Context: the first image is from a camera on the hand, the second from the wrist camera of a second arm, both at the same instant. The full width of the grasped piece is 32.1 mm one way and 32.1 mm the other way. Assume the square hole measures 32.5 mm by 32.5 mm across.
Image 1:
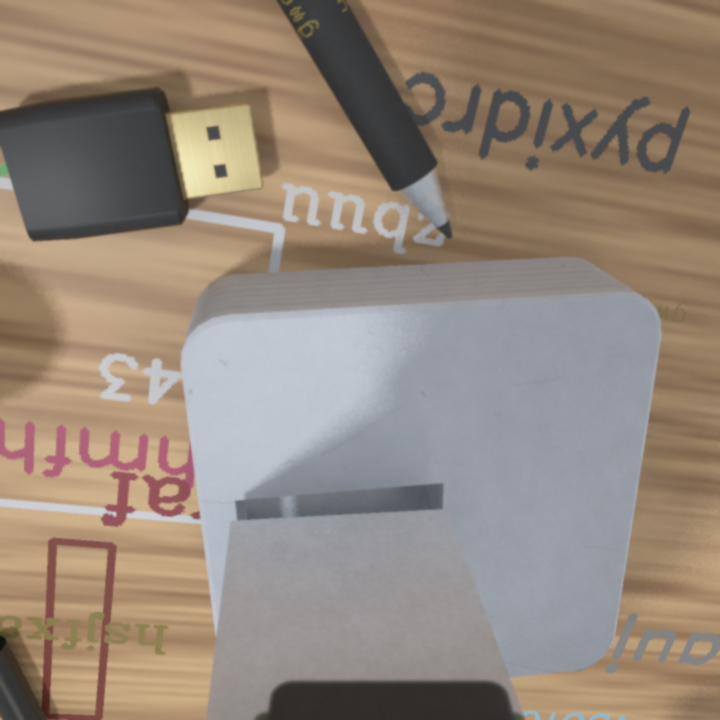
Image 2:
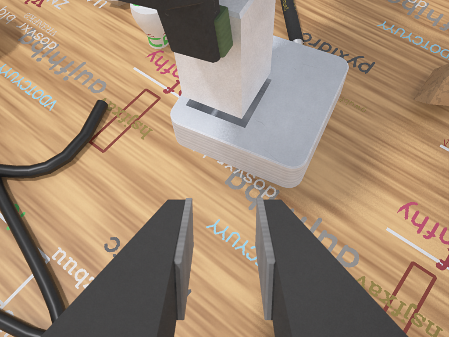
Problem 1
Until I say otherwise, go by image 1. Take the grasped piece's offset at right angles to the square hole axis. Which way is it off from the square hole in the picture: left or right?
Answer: Left

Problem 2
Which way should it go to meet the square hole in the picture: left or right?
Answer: Right

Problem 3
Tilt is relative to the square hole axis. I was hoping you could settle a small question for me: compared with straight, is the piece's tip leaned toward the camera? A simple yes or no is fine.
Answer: No

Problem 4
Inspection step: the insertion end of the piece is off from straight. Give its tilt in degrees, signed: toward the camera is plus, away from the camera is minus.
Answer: -2°

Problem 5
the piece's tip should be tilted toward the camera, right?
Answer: yes
